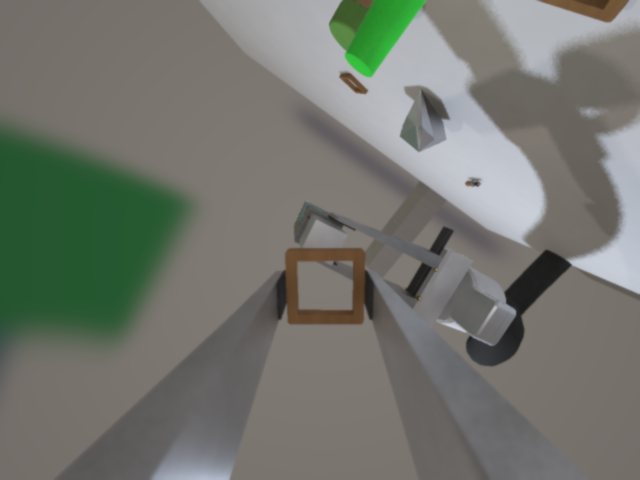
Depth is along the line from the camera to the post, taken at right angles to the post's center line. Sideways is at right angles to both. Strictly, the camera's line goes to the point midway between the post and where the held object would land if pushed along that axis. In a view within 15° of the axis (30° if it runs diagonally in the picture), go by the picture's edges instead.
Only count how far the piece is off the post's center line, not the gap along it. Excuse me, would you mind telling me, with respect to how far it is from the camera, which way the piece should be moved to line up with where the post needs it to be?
Nearer the camera
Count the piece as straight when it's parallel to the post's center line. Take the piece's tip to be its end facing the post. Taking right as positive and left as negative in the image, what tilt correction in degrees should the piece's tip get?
-6°
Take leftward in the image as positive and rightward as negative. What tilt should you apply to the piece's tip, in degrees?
6°
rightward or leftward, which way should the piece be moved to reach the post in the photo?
rightward
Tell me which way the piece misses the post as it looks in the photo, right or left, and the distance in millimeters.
Left, 9.0 millimeters
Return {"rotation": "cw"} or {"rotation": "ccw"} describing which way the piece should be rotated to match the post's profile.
{"rotation": "cw"}
